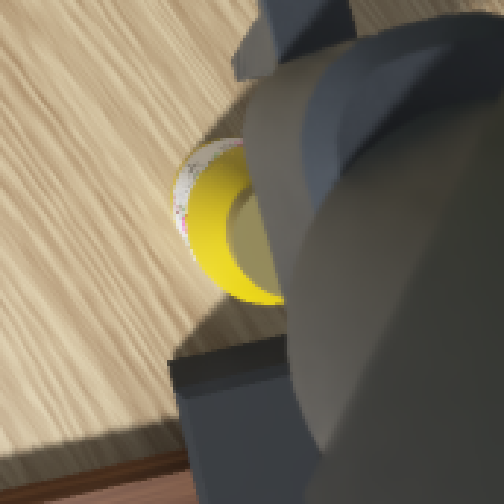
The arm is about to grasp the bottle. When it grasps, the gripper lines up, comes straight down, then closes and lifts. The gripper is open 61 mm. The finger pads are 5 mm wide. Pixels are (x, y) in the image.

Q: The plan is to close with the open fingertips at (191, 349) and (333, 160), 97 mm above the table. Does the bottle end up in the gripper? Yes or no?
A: Yes
